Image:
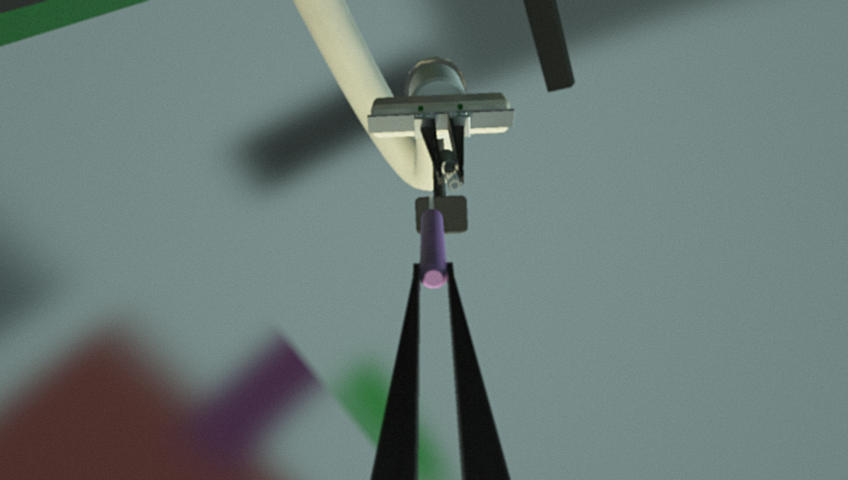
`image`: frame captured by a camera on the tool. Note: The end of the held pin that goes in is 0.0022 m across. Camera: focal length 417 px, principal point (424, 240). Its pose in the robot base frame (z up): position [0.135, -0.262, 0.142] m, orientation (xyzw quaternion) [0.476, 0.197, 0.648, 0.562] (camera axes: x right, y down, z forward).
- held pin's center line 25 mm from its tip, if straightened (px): (434, 214)
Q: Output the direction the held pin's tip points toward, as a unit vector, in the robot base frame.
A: [0.99, -0.13, 0.10]
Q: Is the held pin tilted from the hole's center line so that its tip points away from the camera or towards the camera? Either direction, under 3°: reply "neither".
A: away
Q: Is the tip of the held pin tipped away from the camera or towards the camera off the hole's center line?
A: away
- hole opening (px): (454, 185)
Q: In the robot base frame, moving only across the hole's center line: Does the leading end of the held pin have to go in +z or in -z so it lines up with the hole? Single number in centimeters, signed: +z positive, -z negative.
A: 0.4
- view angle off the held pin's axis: 18°
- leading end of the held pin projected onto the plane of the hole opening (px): (430, 188)
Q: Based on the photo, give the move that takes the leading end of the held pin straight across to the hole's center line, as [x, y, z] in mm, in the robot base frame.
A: [2.3, 14.5, 4.4]
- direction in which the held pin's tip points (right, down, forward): [0.01, -0.42, 0.91]
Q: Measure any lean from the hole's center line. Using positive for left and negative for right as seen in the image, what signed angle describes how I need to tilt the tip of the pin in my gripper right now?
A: 2°
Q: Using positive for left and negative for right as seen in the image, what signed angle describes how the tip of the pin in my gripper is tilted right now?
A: -2°
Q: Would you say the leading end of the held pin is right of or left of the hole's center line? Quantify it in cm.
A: 1.5 cm left
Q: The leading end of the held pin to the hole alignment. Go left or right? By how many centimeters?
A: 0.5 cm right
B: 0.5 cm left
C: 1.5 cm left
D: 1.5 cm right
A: D
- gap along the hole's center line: 0.7 cm
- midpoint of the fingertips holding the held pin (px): (433, 268)
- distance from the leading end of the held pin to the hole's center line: 1.5 cm
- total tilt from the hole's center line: 9°
